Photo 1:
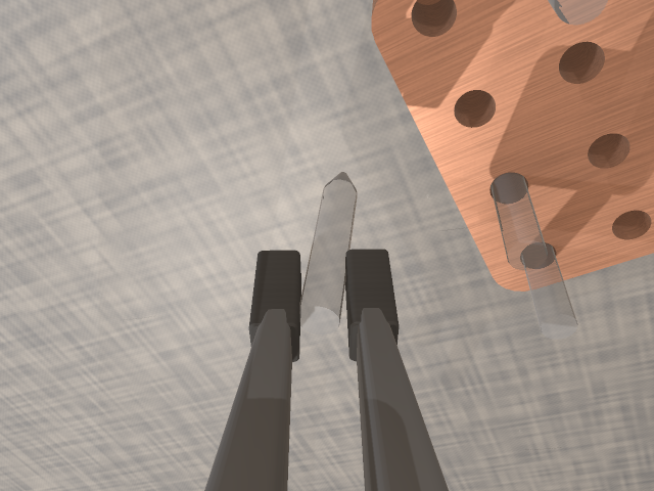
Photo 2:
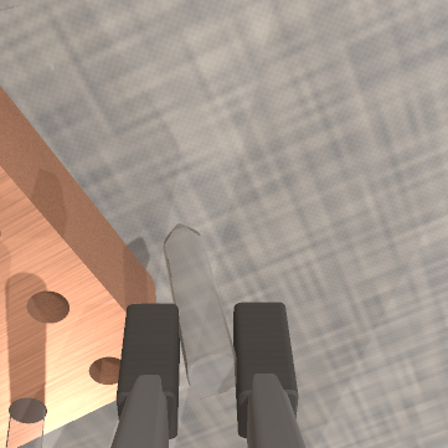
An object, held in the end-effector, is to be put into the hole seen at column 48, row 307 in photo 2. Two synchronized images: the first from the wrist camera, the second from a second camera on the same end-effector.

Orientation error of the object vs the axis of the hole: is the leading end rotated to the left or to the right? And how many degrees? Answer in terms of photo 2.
left, 2 degrees
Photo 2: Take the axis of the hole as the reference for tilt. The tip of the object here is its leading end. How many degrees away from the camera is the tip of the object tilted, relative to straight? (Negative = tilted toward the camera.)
4°
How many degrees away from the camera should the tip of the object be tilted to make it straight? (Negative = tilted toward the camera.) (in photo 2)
-4°
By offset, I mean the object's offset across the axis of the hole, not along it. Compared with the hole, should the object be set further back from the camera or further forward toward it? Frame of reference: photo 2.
Further back
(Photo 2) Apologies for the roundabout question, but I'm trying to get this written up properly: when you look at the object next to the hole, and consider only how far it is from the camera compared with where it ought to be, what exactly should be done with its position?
Move it farther from the camera
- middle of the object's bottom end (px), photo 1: [343, 175]
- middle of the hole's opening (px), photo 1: [474, 109]
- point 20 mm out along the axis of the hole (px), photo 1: [483, 145]
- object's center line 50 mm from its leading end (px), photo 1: [322, 298]
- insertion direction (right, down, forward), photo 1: [0.08, -0.62, 0.78]
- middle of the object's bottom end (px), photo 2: [179, 227]
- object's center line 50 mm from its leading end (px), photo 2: [208, 351]
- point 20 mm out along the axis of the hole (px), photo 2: [43, 359]
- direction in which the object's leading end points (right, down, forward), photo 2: [-0.15, -0.56, 0.81]
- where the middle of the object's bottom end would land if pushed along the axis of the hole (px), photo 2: [179, 227]
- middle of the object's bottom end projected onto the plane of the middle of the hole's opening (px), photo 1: [343, 174]
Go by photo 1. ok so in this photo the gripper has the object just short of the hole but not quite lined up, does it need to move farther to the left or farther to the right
farther to the right
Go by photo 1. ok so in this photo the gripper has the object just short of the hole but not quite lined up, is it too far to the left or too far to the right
too far to the left
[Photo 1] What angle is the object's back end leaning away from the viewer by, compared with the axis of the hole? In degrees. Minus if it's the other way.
+4
